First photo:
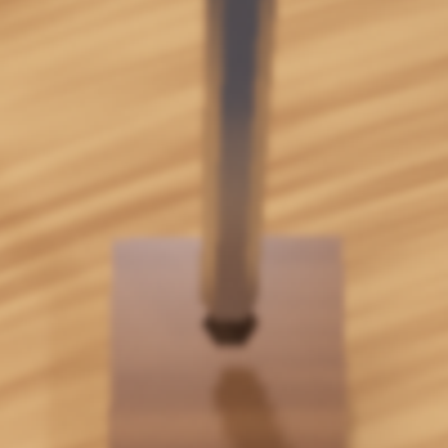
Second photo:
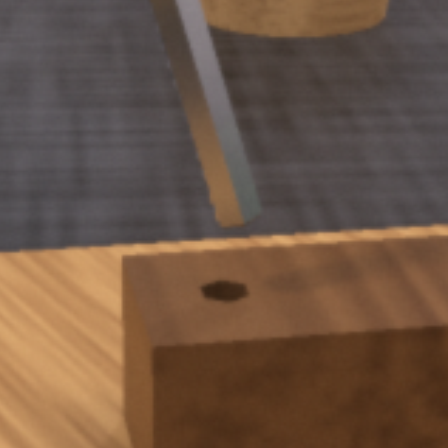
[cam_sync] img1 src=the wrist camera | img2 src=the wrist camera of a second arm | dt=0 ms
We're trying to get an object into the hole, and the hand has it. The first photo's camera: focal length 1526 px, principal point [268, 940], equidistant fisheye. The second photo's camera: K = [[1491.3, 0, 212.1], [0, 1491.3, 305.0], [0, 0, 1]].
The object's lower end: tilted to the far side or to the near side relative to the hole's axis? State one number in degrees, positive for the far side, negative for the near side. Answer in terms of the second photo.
+1
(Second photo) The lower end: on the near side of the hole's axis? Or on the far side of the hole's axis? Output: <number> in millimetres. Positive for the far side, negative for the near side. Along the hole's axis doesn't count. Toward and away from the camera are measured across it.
+0.4
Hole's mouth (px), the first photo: [230, 323]
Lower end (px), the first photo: [229, 303]
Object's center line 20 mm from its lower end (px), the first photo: [235, 150]
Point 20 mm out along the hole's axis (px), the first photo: [225, 234]
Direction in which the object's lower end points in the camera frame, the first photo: [-0.05, 0.29, 0.96]
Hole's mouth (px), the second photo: [224, 290]
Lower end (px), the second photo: [240, 218]
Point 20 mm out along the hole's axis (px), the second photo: [228, 115]
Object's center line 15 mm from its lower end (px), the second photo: [200, 88]
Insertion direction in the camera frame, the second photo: [-0.01, 0.90, 0.43]
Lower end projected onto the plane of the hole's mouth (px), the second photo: [238, 289]
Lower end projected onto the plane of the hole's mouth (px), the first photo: [231, 337]
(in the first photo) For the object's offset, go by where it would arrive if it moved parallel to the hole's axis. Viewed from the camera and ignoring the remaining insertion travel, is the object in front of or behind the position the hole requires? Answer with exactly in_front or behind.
in_front
